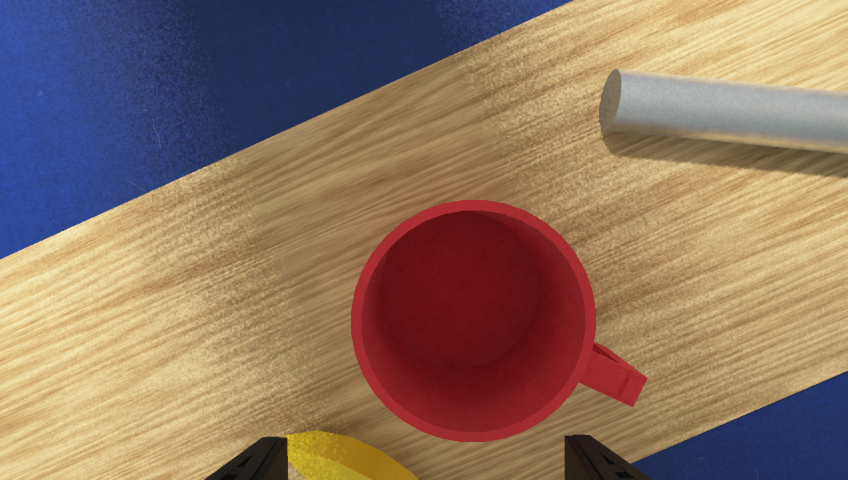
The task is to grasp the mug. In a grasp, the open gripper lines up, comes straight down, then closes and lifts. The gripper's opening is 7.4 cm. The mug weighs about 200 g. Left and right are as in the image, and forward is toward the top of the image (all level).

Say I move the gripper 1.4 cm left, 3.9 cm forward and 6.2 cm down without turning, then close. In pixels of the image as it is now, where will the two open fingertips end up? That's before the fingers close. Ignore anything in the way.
(293, 282) and (486, 281)

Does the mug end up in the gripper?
Yes

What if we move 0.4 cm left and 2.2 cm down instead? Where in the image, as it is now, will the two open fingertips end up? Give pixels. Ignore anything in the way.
(293, 426) and (531, 424)

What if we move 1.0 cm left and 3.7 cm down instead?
(287, 407) and (503, 405)
